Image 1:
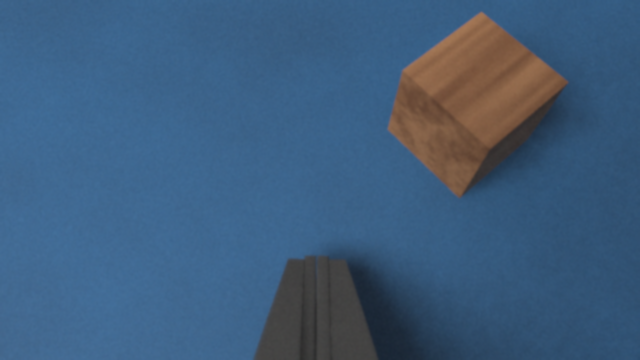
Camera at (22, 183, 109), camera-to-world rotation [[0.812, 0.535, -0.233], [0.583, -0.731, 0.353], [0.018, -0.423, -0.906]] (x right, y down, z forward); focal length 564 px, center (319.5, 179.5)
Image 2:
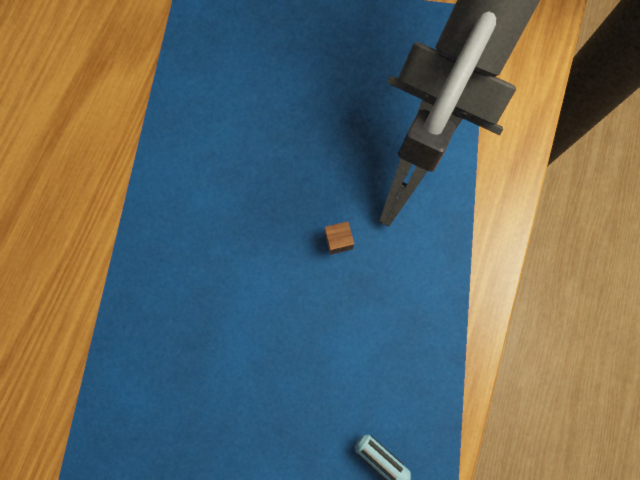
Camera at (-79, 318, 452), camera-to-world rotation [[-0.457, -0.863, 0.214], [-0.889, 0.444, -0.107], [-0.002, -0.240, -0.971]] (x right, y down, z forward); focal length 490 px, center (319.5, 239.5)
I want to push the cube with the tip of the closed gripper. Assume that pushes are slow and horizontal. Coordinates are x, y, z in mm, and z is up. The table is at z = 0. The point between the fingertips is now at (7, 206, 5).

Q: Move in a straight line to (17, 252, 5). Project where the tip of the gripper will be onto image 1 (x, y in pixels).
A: (481, 138)

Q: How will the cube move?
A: It slides, and turns counterclockwise by about 45° (seen from above).
